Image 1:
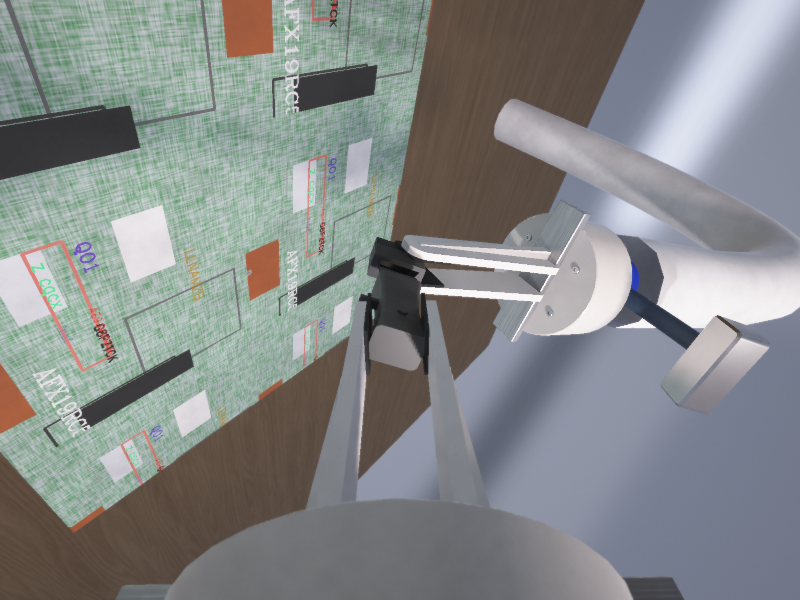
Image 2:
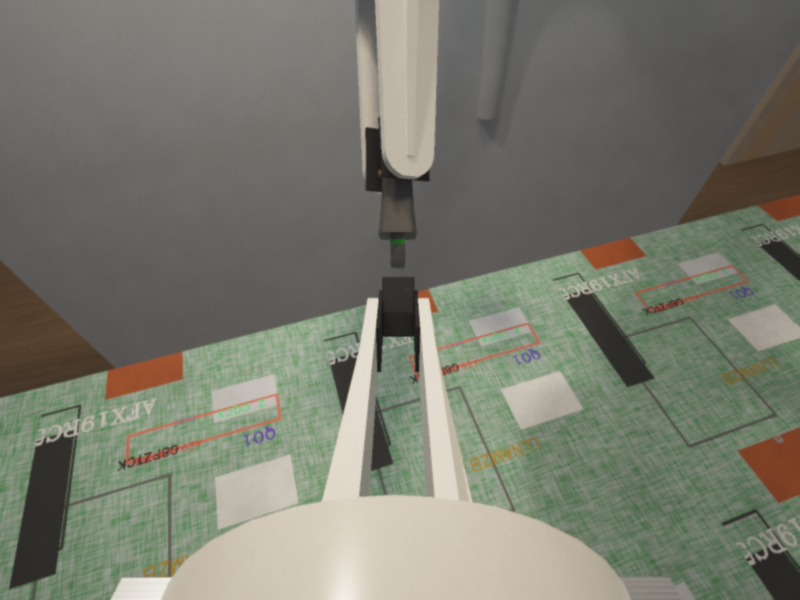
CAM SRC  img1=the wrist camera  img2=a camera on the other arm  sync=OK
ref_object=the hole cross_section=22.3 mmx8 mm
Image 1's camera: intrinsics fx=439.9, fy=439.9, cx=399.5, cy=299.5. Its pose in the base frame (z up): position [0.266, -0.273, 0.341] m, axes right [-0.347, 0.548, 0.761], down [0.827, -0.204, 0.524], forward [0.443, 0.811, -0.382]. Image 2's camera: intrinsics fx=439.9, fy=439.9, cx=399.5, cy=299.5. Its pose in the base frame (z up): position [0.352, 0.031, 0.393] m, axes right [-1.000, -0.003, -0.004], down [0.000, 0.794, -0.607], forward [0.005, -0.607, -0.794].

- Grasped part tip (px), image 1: (396, 277)
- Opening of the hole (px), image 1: (396, 272)
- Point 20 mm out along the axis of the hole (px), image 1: (396, 290)
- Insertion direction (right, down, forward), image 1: [-0.01, -0.47, 0.88]
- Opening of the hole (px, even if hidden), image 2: (398, 279)
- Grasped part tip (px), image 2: (397, 266)
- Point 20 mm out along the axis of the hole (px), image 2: (398, 232)
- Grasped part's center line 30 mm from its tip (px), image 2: (397, 197)
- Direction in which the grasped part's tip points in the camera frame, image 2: [0.01, 1.00, -0.01]
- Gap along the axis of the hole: 5.4 mm
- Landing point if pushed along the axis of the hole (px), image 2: (397, 279)
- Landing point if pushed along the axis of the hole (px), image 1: (396, 272)
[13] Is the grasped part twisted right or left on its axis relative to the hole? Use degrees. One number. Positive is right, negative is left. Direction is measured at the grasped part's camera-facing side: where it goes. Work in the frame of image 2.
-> 0.0
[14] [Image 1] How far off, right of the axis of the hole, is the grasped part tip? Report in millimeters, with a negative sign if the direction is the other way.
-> -0.1
